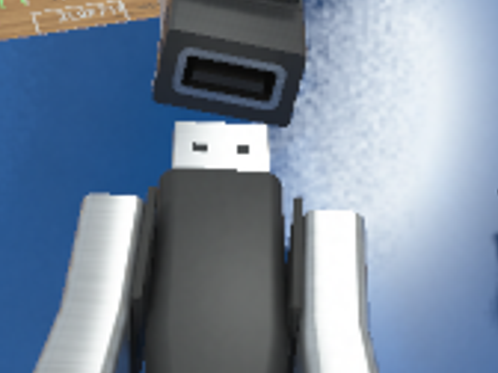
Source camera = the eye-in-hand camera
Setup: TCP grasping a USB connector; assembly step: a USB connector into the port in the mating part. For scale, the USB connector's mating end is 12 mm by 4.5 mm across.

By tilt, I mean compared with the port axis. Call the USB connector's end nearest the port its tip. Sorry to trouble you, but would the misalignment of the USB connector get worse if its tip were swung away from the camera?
No
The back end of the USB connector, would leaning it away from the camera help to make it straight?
No
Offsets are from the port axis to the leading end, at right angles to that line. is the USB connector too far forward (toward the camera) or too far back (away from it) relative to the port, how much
too far back, 4 mm
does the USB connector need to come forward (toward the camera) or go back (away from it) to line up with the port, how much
forward, 4 mm
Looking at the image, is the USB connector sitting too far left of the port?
Yes
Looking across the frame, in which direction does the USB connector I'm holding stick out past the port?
To the left.
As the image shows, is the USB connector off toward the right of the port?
No
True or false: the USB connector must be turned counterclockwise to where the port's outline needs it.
False
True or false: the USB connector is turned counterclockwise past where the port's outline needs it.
True
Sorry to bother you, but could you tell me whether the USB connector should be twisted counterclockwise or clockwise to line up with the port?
Clockwise
